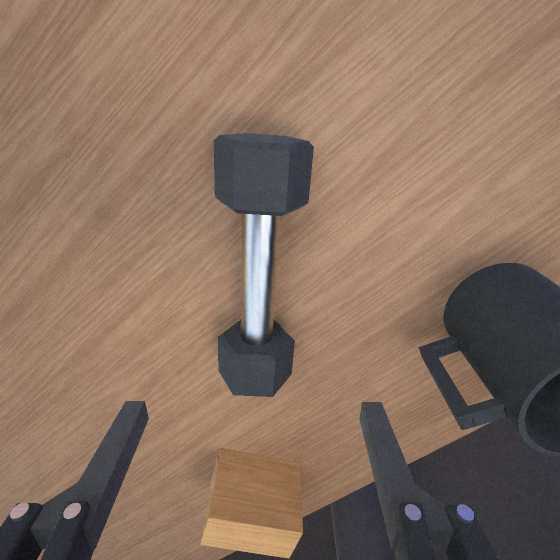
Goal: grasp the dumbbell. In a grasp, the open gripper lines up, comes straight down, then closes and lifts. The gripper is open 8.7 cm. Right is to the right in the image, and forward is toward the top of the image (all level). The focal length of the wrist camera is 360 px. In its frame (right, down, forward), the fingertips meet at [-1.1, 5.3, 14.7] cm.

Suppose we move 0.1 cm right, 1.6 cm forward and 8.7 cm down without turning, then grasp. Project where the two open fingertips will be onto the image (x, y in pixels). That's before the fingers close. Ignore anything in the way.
[192, 278] and [336, 279]

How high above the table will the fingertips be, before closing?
5.3 cm

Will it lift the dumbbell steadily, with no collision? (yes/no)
no
